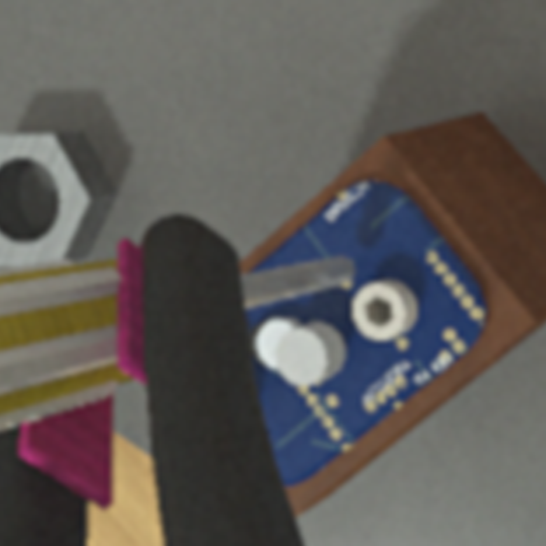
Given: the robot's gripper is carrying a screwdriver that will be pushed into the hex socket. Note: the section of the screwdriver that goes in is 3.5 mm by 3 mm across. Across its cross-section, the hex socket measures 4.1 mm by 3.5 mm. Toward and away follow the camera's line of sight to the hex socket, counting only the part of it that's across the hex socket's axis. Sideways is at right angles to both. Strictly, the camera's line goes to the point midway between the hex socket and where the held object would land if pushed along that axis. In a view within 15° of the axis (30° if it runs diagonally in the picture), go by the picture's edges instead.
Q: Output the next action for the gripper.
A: Turn the screwdriver 6.8° clockwise, as seen from its back end. Move the screwdriver 6 mm down in the image and 3 mm towards the camera. Then push it straight in.
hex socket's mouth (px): (378, 311)
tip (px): (344, 269)
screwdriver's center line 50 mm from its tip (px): (173, 307)
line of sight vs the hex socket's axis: 18.8°
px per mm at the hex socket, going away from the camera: 7.4
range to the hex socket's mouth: 19.3 cm
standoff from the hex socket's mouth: 0 mm
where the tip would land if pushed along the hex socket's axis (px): (344, 269)
